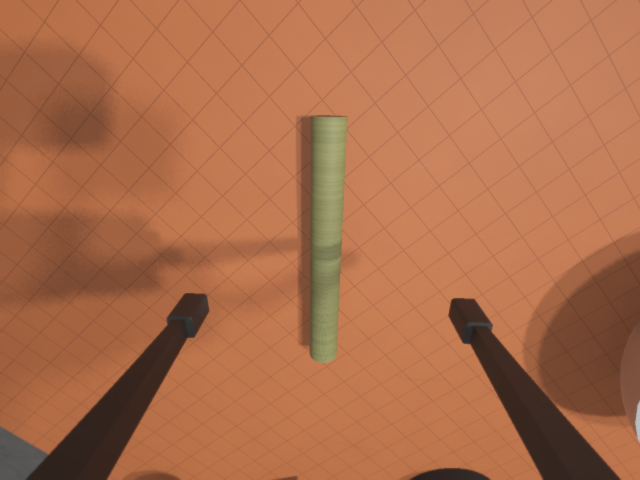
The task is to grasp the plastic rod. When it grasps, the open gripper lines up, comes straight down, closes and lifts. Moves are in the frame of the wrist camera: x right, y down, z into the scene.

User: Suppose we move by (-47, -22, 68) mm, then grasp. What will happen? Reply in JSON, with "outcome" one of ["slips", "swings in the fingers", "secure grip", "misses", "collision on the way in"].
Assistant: {"outcome": "collision on the way in"}
